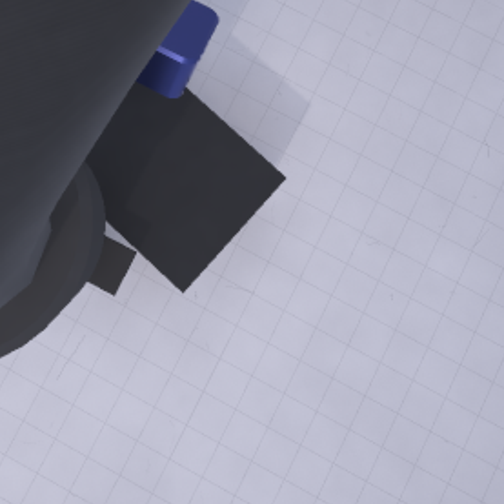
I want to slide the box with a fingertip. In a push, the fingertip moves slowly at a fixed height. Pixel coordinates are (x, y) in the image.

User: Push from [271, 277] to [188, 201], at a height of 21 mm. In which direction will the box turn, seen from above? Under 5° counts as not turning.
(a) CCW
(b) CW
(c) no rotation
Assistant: c
